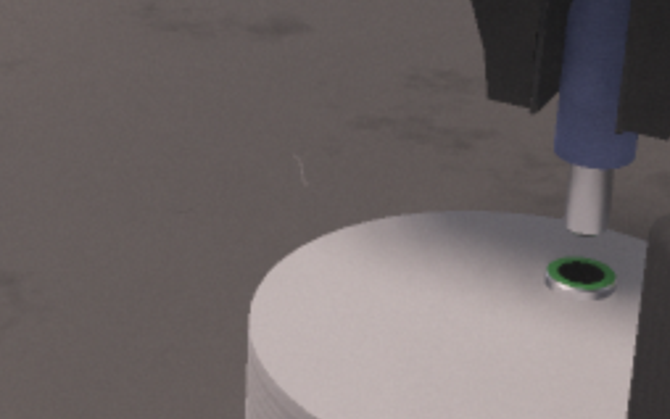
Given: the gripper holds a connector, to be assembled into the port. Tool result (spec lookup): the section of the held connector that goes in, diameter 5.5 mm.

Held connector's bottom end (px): (584, 230)
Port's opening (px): (581, 273)
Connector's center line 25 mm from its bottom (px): (606, 48)
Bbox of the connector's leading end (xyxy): [569, 223, 600, 237]
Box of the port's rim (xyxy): [557, 261, 605, 284]
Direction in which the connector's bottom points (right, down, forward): [0.01, 0.91, 0.41]
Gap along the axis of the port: 6.1 mm
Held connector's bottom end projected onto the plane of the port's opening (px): (579, 272)
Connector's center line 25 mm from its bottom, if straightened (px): (606, 48)
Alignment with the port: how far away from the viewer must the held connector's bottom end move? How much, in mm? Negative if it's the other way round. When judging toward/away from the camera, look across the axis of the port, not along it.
-0.2
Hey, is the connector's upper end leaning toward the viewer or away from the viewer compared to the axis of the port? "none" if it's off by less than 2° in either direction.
none
